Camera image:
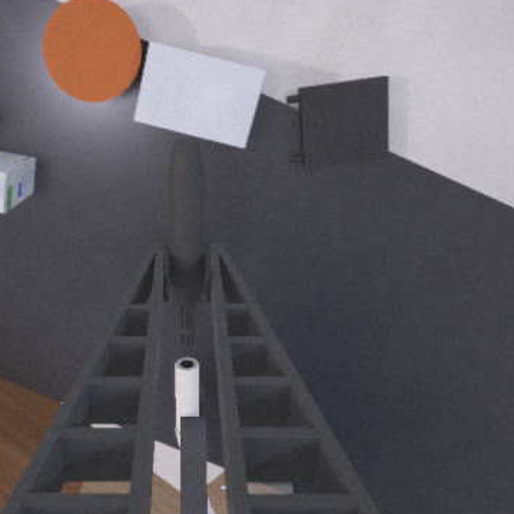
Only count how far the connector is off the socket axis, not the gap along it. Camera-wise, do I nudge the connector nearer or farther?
farther
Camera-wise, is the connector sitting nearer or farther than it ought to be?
nearer
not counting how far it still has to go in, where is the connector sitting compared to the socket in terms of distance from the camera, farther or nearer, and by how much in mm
nearer, 7.1 mm
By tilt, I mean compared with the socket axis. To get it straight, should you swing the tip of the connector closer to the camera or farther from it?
closer
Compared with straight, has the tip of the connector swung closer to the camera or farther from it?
farther
